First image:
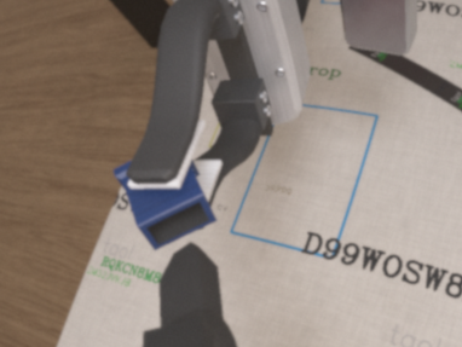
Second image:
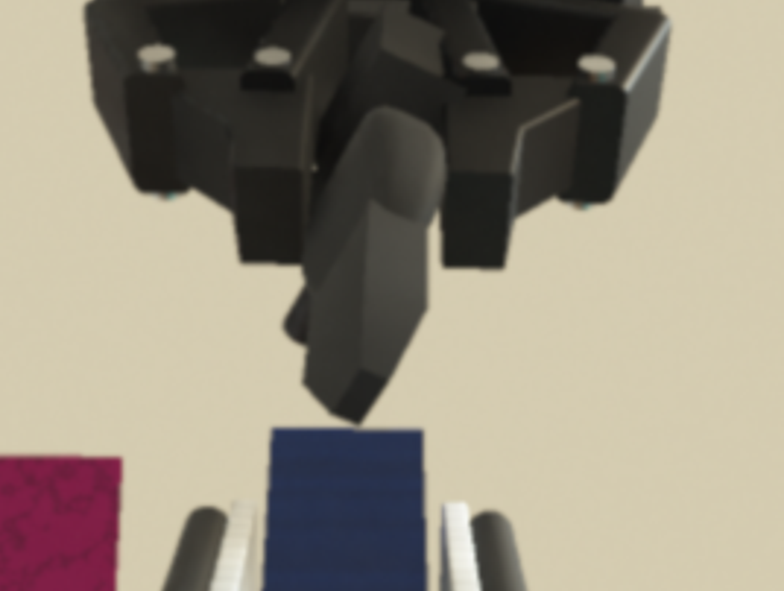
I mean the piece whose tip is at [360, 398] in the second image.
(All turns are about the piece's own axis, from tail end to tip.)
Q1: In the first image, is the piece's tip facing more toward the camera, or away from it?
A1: away
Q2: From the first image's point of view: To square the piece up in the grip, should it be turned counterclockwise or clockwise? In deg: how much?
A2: clockwise, 26°
